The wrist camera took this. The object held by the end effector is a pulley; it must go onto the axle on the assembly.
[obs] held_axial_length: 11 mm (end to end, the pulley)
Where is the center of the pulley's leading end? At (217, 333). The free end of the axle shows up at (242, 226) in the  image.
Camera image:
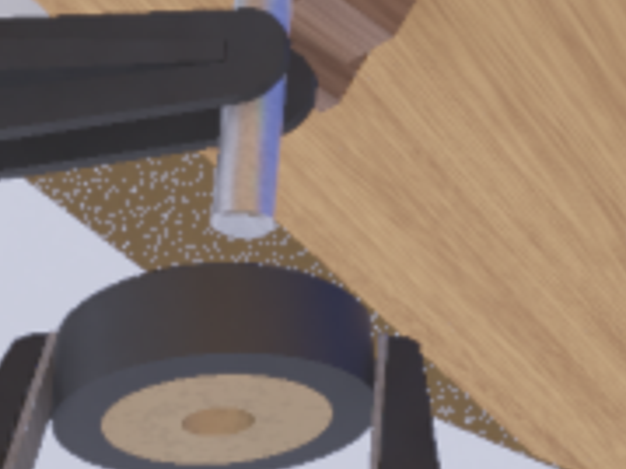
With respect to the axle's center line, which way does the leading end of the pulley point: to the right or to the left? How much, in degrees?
left, 6 deg
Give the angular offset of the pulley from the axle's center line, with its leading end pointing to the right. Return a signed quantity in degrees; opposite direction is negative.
-6
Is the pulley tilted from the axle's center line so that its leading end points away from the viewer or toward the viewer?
away
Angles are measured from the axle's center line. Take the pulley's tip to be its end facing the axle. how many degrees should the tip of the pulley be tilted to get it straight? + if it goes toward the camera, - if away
+6°
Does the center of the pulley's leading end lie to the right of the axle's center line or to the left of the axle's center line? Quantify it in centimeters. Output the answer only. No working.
left, 0.18 cm
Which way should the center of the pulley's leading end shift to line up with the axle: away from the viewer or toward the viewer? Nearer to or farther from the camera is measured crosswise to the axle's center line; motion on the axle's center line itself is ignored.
away
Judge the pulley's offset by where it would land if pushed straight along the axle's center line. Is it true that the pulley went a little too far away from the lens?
No
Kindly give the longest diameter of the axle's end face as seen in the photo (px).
55 px
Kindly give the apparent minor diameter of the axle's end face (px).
23 px
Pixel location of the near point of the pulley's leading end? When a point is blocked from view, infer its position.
(221, 258)
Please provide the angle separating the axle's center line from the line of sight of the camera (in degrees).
66 deg
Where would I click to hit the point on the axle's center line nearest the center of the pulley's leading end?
(231, 340)
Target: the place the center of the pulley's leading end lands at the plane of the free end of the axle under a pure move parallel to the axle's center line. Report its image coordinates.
(228, 218)
